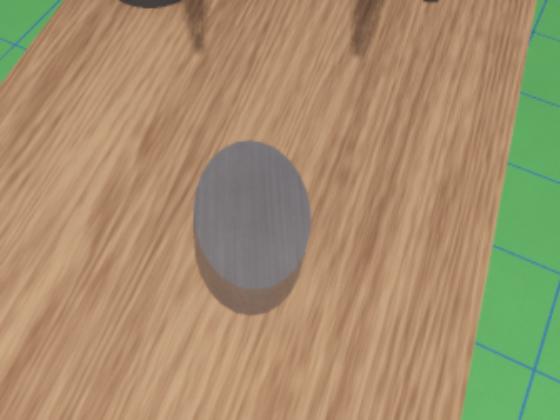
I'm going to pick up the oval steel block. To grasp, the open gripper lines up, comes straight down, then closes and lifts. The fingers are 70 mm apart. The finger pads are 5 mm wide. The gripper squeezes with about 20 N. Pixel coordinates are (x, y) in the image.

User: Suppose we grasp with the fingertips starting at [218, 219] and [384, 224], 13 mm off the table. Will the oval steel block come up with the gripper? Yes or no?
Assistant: No
